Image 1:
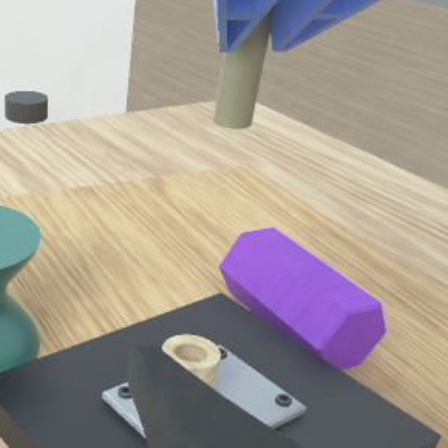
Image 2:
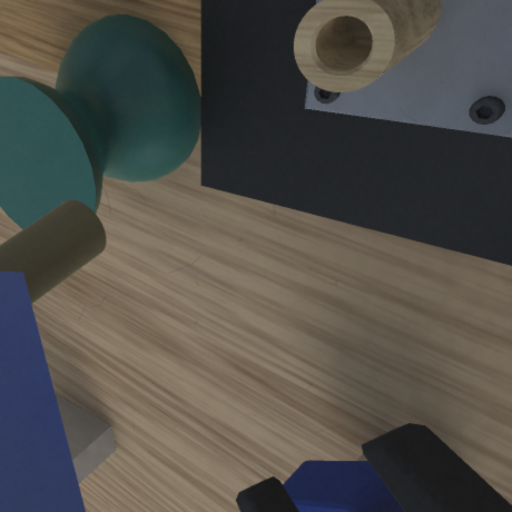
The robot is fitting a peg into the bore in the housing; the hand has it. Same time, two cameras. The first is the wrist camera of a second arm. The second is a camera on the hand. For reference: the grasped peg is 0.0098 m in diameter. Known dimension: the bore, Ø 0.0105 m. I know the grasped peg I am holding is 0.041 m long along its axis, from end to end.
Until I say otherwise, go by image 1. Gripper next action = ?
It's lined up and straight, so slide it straight in.
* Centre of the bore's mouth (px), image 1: (191, 351)
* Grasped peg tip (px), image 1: (232, 122)
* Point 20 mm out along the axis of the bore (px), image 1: (200, 297)
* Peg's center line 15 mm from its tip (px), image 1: (243, 60)
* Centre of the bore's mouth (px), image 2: (341, 45)
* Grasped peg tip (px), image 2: (81, 228)
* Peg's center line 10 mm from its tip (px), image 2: (35, 260)
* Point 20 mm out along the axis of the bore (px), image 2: (280, 88)
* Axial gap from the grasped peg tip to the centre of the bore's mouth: 72.5 mm
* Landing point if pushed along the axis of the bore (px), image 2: (341, 45)
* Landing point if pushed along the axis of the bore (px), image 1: (191, 351)
